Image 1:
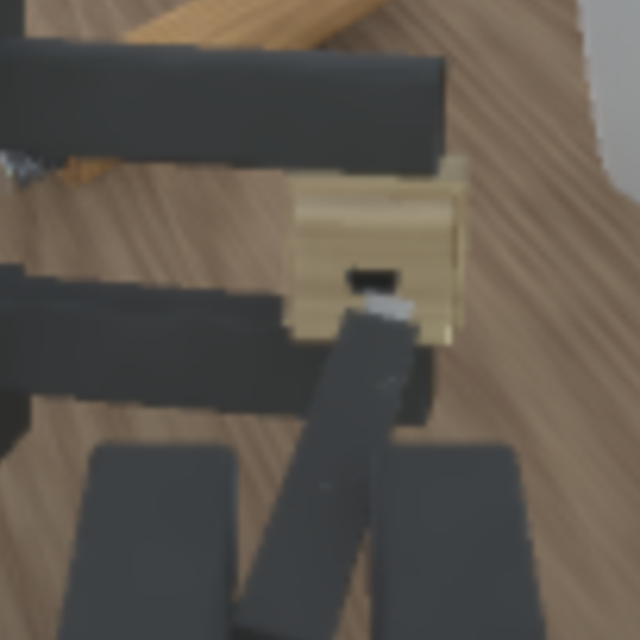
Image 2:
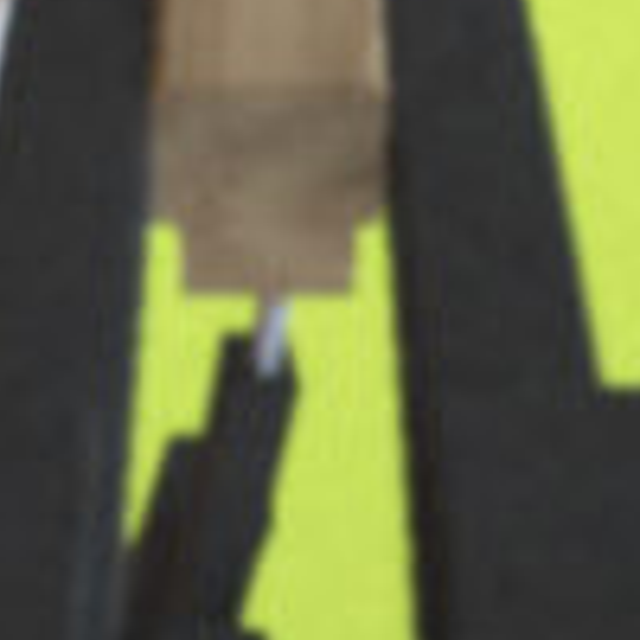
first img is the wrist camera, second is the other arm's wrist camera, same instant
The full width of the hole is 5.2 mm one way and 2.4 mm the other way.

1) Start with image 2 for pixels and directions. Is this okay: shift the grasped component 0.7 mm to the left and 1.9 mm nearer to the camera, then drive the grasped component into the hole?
No. Swing the grasped component's back end 9° to the right and 6° further from the camera, pivoting on its tip. Twist it 10° anticlockwise, as seen from its back end. Then make that move, and slide it straight in.

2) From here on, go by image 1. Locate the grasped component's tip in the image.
[389, 305]

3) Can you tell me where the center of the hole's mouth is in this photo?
[372, 282]

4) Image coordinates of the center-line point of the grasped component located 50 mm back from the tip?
[296, 594]

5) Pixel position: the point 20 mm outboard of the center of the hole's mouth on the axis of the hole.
[365, 344]

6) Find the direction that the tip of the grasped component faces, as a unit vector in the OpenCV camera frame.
[0.21, -0.26, 0.94]

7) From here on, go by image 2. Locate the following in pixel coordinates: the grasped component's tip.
[275, 289]

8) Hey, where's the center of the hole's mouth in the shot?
[267, 228]

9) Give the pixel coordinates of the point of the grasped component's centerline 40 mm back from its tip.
[210, 580]

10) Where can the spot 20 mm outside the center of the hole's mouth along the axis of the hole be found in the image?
[267, 381]

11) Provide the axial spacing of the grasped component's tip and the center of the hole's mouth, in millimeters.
9.8 mm

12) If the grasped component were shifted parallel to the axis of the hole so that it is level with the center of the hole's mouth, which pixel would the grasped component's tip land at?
[276, 211]

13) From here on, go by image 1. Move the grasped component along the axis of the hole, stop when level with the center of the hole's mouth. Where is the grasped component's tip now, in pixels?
[391, 276]

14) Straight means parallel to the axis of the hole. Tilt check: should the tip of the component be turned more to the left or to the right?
left

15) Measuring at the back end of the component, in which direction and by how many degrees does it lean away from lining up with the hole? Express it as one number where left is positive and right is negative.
+6°
